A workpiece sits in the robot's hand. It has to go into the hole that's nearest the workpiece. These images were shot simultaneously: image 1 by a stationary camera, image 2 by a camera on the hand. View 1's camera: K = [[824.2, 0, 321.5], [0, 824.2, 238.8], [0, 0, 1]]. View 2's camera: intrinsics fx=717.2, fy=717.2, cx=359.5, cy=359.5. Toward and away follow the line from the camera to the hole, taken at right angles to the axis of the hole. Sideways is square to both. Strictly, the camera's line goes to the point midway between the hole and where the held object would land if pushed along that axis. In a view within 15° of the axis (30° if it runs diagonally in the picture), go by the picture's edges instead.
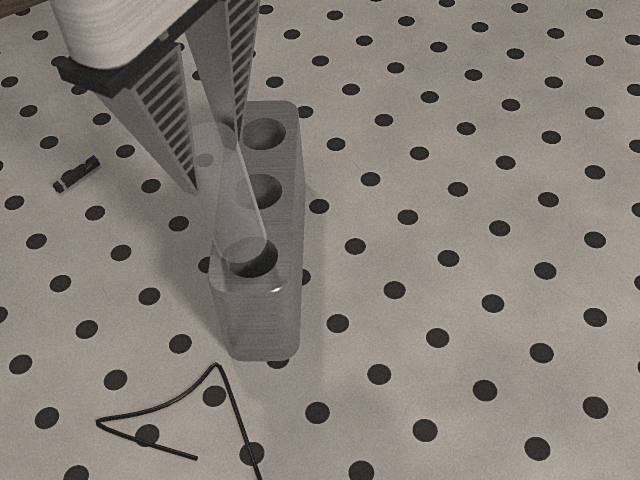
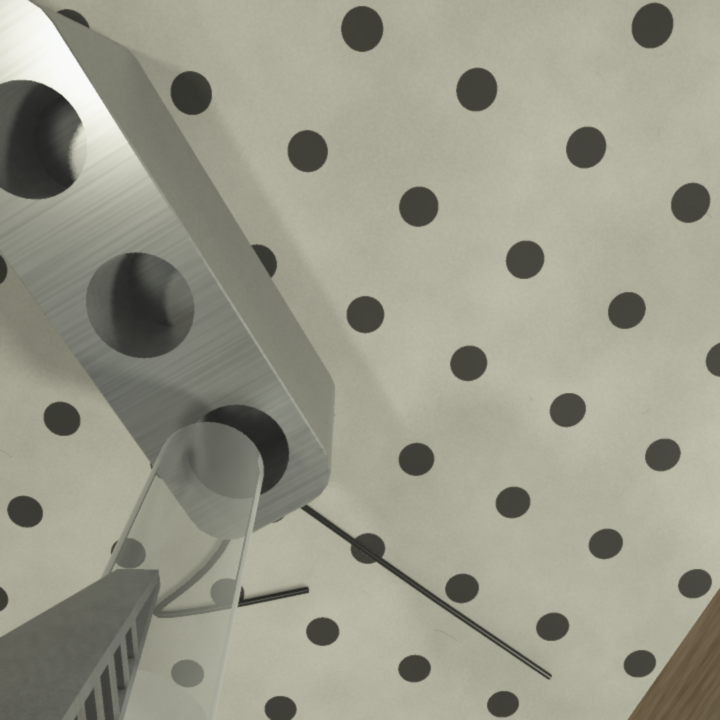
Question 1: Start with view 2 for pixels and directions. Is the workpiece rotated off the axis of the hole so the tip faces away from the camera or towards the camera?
towards
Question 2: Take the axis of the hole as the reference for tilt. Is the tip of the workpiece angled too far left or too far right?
Too far left
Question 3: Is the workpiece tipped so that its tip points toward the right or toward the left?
Its tip points toward the left.
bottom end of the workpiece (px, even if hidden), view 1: (241, 241)
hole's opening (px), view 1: (252, 257)
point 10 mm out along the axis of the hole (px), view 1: (249, 243)
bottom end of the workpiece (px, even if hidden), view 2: (211, 466)
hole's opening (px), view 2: (238, 452)
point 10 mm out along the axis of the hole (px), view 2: (231, 469)
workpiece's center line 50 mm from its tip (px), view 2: (159, 624)
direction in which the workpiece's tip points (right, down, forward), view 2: [-0.02, -0.39, 0.92]
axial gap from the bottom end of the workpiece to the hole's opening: 8.3 mm
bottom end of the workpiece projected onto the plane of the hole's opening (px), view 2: (218, 452)
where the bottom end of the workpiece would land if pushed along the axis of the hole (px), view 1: (243, 252)
